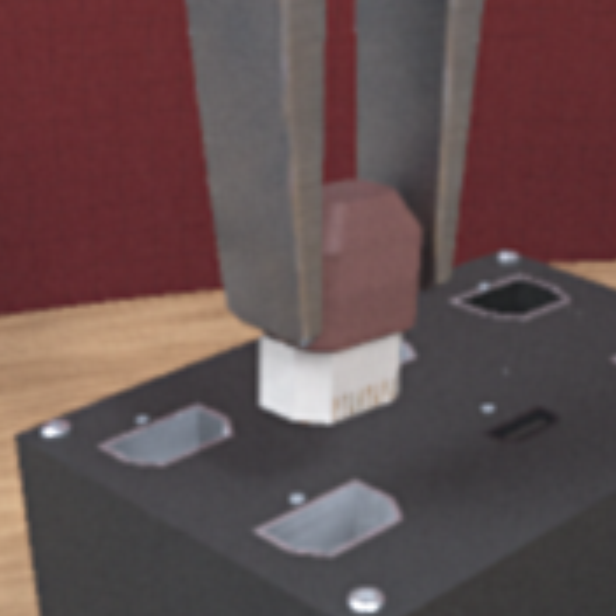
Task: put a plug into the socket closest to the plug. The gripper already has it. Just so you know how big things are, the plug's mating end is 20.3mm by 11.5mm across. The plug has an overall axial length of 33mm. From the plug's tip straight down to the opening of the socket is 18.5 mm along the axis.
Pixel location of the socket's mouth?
(336,520)

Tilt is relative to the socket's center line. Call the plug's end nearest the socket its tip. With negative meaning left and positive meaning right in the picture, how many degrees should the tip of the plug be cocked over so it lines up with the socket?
2°

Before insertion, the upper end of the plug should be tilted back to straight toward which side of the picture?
Left

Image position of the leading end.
(335,400)

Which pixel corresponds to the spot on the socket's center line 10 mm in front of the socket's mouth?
(337,464)

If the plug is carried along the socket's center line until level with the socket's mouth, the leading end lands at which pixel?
(334,505)

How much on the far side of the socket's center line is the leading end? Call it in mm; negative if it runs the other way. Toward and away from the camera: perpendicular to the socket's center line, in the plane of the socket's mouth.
4.5

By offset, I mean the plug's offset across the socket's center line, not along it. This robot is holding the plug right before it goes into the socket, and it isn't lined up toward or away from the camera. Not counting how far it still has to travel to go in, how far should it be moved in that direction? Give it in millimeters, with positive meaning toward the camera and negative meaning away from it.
+4.5 mm

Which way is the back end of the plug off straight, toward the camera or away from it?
Away from the camera, by 3°.

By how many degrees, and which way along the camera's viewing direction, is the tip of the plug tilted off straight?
3° toward the camera

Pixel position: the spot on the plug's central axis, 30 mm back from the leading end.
(345,208)

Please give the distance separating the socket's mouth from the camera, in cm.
20.9 cm

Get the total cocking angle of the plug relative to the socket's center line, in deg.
3°
